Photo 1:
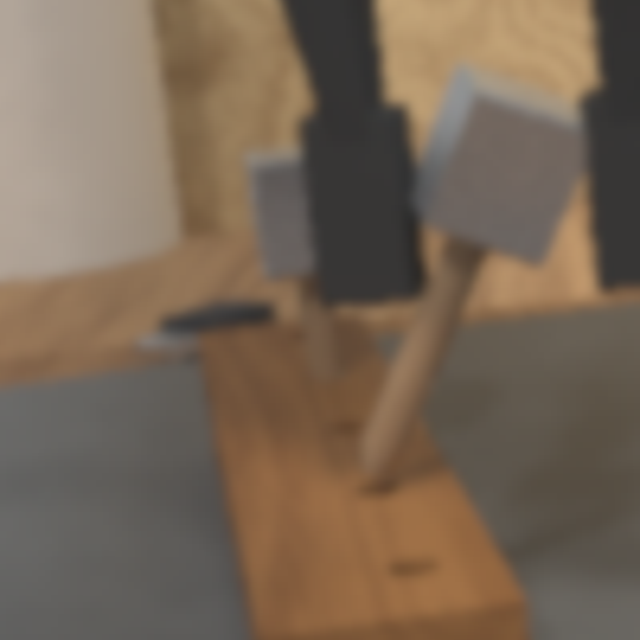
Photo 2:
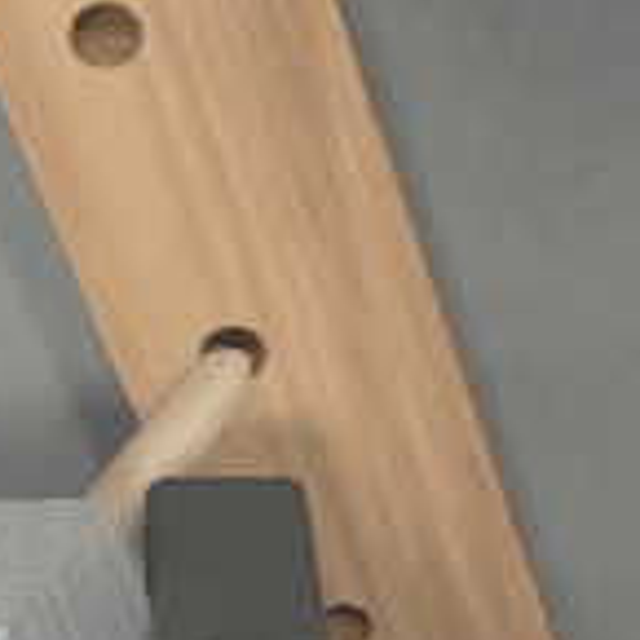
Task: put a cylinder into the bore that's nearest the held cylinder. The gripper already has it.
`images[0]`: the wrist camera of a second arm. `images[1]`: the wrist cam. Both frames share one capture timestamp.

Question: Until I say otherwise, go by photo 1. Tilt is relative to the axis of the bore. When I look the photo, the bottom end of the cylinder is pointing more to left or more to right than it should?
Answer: left
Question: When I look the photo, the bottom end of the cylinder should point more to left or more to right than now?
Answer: right
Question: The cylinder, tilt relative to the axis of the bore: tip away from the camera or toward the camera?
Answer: away
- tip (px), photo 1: (373, 471)
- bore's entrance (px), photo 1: (377, 489)
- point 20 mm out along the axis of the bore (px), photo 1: (356, 310)
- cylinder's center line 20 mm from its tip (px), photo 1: (442, 306)
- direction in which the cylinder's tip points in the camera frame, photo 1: [-0.33, 0.86, 0.38]
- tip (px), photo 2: (234, 362)
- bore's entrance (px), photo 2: (232, 355)
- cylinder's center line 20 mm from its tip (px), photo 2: (118, 508)
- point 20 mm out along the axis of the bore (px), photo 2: (254, 511)
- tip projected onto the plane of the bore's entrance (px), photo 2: (232, 346)
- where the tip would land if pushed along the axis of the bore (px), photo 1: (376, 491)
